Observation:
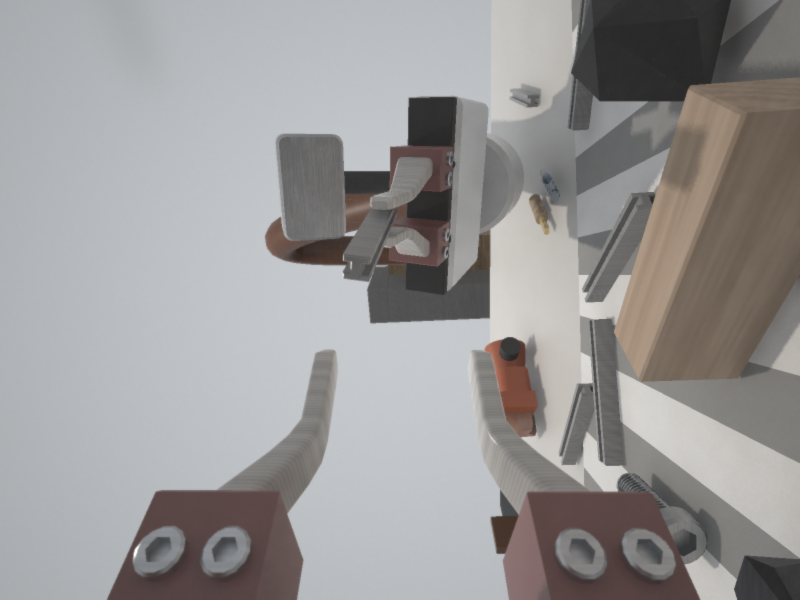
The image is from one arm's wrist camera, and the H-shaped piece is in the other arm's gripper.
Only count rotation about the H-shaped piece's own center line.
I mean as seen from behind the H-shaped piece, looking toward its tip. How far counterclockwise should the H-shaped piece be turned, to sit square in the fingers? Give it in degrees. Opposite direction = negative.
-5.3
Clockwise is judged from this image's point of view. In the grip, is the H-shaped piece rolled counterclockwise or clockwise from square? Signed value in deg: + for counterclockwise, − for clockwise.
-5.3
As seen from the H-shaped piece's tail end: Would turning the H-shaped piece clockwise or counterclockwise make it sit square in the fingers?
clockwise
